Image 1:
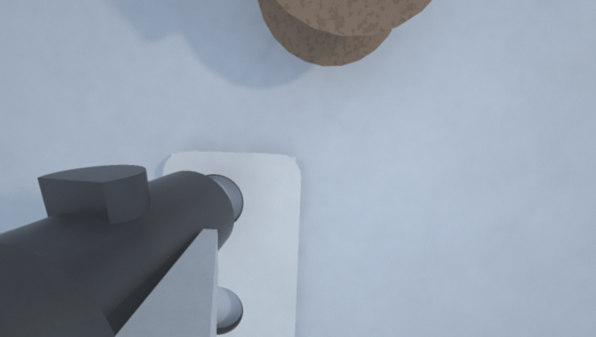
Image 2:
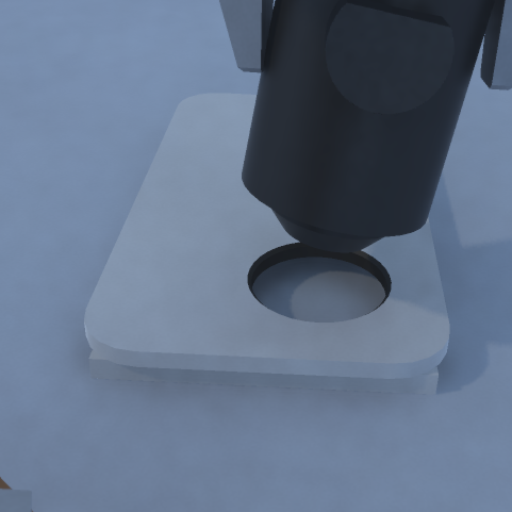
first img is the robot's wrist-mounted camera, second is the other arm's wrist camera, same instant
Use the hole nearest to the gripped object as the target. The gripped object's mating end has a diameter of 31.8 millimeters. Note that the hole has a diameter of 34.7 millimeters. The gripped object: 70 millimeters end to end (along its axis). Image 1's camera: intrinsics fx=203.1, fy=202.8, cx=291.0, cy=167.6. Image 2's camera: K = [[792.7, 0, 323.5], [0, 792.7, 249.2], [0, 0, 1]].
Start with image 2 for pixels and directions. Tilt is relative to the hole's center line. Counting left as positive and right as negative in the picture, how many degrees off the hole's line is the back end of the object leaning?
-10°
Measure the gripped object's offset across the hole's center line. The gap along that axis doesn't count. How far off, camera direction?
3.4 mm too close to the camera.
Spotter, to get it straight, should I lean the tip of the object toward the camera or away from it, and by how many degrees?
Away from the camera, 6°
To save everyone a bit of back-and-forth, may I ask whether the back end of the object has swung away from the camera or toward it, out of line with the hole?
Away
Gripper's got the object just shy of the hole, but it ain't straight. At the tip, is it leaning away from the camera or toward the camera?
Toward
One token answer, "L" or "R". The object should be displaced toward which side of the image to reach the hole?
L
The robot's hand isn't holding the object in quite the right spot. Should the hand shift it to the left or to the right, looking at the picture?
It should shift it to the left.
